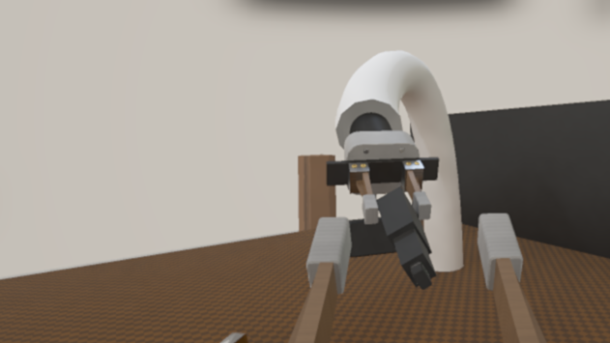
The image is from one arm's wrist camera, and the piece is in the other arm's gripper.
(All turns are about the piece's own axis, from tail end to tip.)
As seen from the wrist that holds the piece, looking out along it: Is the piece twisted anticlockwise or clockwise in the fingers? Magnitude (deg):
clockwise, 30°

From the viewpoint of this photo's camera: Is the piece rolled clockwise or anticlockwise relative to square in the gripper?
anticlockwise

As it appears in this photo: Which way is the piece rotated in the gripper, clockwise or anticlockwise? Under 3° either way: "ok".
anticlockwise

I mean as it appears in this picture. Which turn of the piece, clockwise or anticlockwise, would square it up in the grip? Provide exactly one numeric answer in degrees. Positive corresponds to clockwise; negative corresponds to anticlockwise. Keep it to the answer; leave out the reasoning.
30
